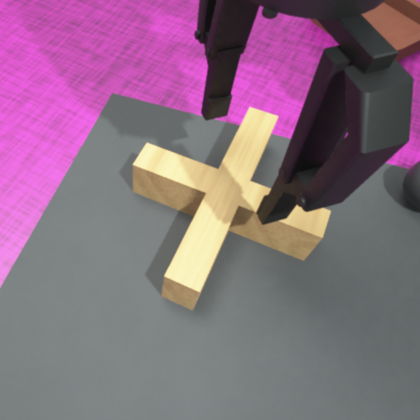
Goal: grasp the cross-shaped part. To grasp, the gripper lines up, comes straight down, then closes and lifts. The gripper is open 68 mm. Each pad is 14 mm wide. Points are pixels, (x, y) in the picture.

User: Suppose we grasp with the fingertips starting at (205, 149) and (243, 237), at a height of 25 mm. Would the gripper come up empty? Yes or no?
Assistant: No
